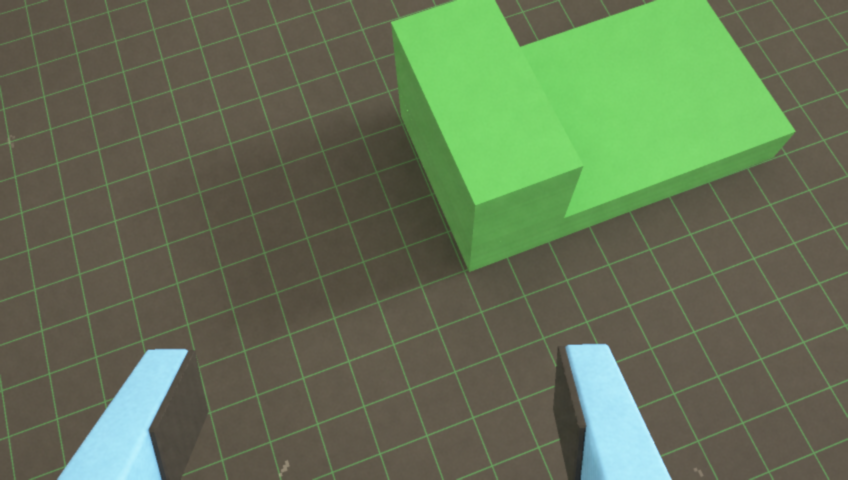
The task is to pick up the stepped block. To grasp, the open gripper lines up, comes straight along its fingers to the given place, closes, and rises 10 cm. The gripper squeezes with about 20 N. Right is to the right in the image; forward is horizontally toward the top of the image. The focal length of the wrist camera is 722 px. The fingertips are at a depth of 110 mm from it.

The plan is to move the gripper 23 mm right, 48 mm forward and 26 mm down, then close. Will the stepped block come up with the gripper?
No.
